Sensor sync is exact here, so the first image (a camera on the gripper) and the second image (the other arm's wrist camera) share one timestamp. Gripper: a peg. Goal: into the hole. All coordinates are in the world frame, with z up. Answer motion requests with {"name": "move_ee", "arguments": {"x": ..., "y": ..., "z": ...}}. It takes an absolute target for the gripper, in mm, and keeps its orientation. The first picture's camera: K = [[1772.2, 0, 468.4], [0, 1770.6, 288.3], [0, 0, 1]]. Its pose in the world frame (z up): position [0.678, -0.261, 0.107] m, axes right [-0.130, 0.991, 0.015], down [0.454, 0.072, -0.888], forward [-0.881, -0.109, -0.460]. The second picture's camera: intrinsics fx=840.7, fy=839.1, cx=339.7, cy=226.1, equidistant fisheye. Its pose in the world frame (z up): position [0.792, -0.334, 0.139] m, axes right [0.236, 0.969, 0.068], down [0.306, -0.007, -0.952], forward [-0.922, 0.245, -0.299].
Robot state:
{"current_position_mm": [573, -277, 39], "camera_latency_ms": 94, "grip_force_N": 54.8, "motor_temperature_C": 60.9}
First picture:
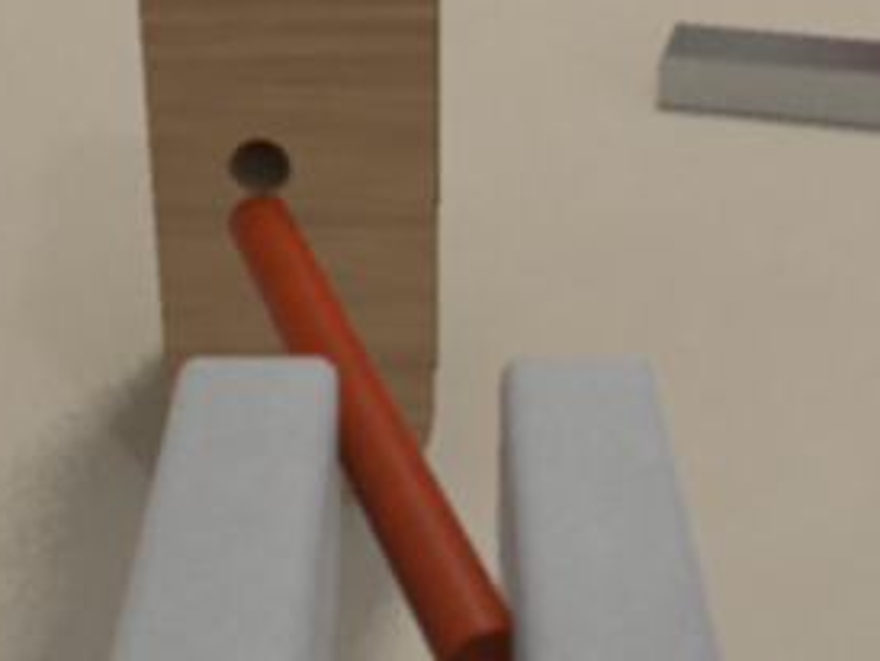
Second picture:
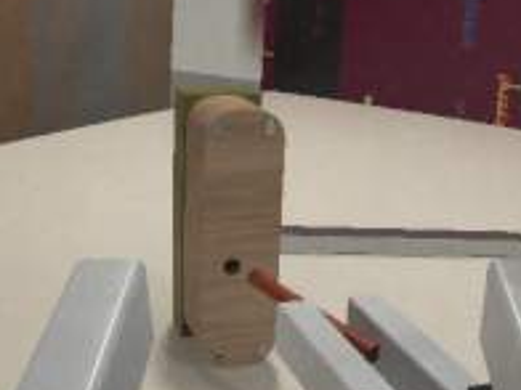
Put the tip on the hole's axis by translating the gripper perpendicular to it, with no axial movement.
{"name": "move_ee", "arguments": {"x": 573, "y": -279, "z": 35}}
